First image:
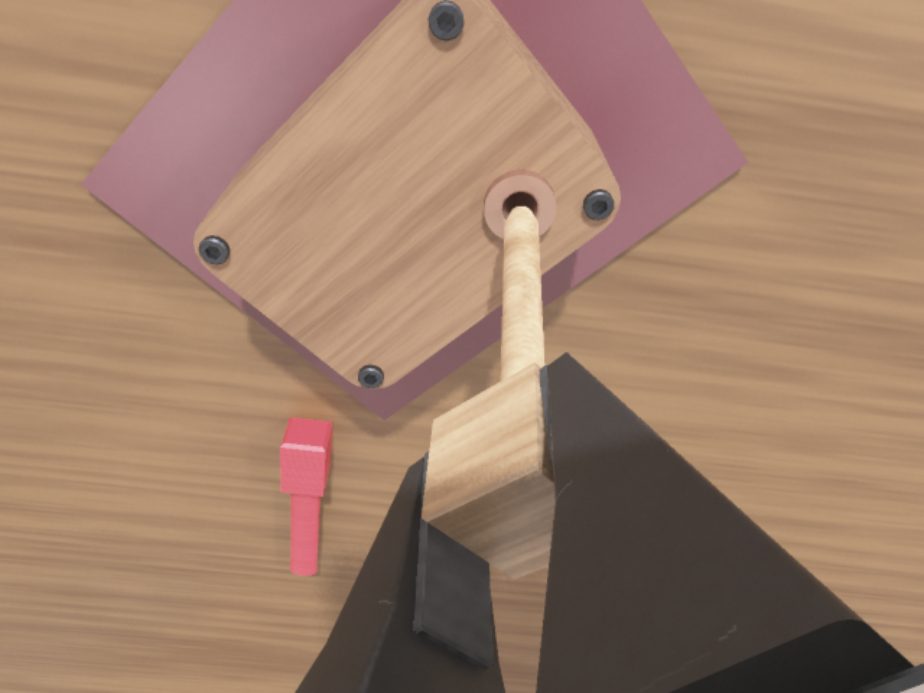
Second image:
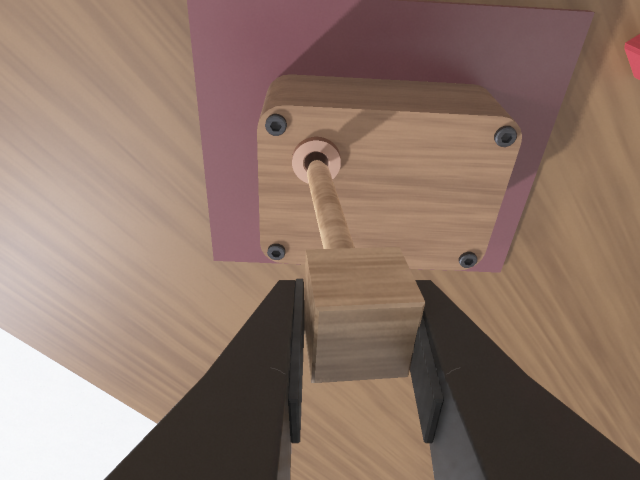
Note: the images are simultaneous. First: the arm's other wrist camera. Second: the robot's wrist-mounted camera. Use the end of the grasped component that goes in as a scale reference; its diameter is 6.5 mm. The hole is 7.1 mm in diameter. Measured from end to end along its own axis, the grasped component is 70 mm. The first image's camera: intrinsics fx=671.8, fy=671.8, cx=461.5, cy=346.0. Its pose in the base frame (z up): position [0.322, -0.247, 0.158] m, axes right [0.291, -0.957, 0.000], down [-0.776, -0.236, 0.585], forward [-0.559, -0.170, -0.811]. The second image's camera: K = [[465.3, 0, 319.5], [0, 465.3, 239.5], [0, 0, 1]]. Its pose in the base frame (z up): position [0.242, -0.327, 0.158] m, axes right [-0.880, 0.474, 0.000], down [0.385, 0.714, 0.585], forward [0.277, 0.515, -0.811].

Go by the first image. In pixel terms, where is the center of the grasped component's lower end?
[521, 216]

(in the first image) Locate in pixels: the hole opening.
[520, 209]

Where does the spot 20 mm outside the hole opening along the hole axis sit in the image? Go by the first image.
[528, 258]

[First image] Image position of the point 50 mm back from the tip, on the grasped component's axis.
[523, 406]

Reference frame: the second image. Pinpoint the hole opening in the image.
[316, 163]

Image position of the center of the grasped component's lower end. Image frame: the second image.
[316, 167]

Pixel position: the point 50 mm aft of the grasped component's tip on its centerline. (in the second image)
[345, 273]

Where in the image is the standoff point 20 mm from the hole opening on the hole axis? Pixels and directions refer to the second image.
[315, 198]

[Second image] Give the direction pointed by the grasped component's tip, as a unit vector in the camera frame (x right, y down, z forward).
[-0.12, -0.55, 0.83]

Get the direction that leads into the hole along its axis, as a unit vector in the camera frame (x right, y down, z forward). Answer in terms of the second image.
[0.00, -0.58, 0.81]

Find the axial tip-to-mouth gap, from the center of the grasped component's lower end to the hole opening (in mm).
2.7 mm

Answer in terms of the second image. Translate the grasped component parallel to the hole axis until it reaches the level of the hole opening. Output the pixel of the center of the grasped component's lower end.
[316, 163]

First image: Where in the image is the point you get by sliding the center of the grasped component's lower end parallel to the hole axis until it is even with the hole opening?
[520, 210]

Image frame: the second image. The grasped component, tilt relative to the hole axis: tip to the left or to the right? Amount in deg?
Left, 7°

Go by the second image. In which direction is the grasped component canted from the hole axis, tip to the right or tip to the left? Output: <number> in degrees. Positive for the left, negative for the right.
7

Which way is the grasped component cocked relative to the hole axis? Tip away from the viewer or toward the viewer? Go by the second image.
Away

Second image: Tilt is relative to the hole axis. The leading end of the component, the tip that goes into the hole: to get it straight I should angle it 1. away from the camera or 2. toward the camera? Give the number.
2

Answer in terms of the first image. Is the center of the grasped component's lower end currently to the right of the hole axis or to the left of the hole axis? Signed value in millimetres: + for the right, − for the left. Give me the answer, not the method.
0.0

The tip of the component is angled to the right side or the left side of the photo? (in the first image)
It is angled to the right side.
